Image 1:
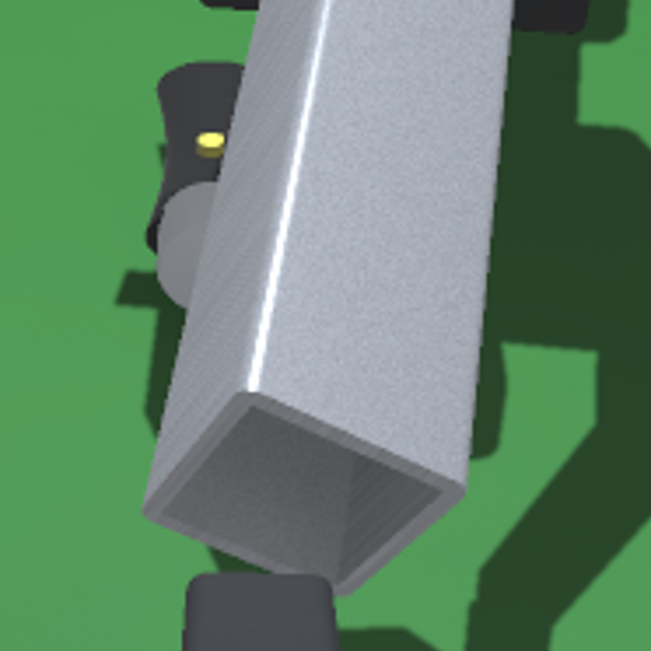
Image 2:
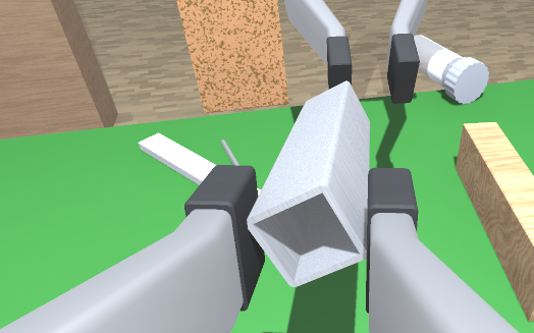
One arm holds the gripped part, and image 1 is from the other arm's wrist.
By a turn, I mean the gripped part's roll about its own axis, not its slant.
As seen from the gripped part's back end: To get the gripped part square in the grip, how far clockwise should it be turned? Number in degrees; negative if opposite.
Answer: 28
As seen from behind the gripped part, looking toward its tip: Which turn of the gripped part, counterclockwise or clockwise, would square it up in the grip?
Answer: clockwise
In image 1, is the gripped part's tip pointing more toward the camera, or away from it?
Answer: toward
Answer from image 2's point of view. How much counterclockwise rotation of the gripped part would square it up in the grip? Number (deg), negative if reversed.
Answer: -28
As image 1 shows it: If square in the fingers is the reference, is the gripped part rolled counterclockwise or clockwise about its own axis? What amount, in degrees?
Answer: 28° clockwise
